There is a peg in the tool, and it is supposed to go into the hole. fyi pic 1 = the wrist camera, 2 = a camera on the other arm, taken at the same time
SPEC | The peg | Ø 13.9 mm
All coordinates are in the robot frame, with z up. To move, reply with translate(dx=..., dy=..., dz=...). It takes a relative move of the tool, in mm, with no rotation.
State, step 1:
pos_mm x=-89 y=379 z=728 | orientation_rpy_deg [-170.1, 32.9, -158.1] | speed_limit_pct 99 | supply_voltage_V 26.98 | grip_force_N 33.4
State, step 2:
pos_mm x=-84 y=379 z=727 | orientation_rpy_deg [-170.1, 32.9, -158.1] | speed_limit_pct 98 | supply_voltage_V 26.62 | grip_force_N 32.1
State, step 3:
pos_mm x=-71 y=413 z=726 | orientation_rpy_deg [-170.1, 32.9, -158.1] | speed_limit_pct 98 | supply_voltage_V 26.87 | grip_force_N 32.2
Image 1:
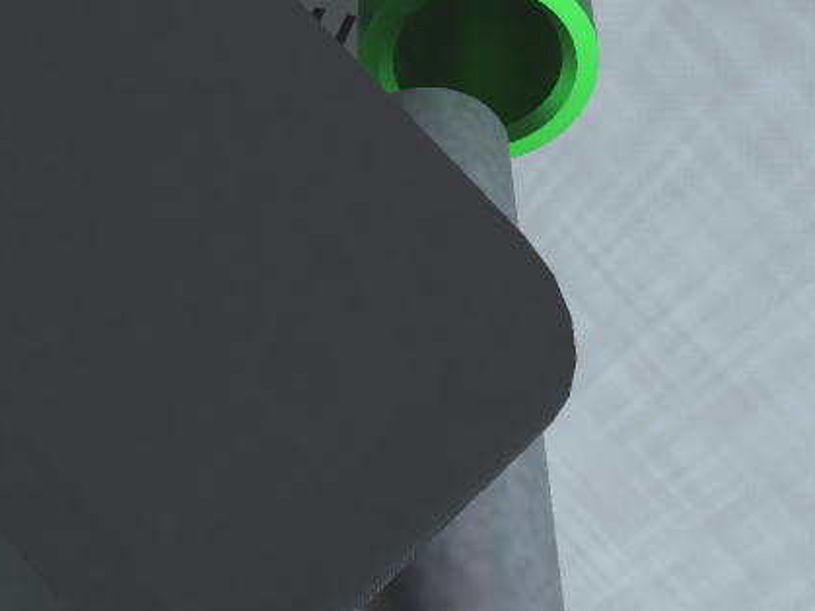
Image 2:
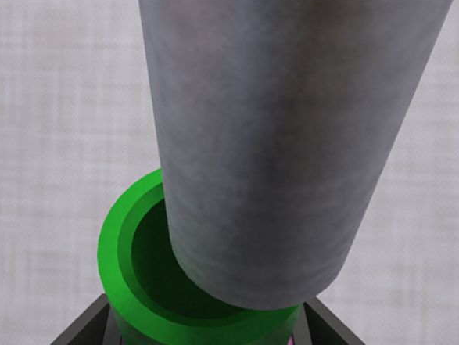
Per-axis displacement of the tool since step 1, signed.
x=18 y=34 z=-2
